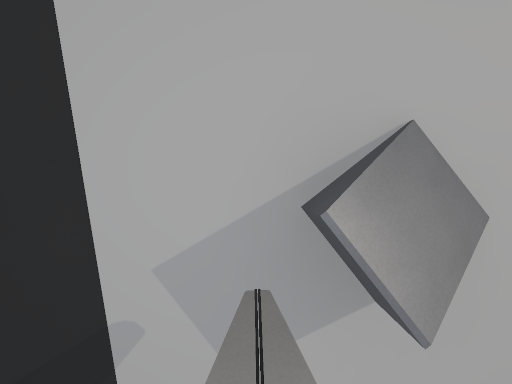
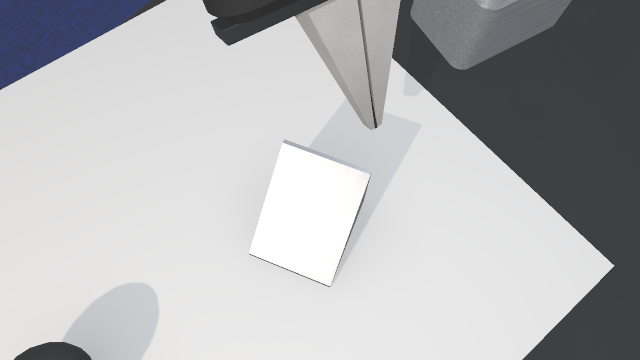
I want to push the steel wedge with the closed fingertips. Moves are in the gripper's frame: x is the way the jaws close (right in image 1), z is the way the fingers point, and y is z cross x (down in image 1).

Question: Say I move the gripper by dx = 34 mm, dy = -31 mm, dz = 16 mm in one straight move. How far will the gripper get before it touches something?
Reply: About 24 mm

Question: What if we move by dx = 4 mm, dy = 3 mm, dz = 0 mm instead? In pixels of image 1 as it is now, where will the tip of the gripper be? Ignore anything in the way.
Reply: [273, 304]

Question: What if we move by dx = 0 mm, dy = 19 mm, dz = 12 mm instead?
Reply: [258, 312]

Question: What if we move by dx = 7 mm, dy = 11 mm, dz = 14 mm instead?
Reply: [278, 289]

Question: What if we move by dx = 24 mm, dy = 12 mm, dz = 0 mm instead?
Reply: [342, 325]

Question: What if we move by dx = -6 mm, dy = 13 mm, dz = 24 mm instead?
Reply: [240, 272]

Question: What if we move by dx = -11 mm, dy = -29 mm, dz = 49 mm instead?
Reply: [223, 137]
